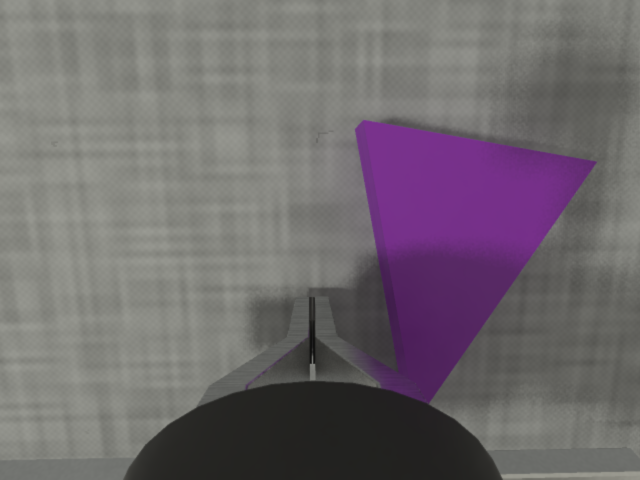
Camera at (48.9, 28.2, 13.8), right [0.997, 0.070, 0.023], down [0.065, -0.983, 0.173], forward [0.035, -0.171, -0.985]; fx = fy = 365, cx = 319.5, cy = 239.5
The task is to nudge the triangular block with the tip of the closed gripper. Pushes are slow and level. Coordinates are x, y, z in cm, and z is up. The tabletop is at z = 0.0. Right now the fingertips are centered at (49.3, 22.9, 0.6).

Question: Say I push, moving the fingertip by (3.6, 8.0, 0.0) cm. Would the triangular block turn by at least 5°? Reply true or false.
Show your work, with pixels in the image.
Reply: The push goes from (312, 317) to (431, 106).
In the image, it goes mostly up.
The center of mass is at (445, 237). Projected to the push's height, it's at (440, 235).
The push's line passes left of the center of mass.
Pushing up, left of the center of mass, turns it clockwise.
Answer: true

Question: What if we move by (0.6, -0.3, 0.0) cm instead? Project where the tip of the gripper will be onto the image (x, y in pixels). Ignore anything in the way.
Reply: (327, 326)
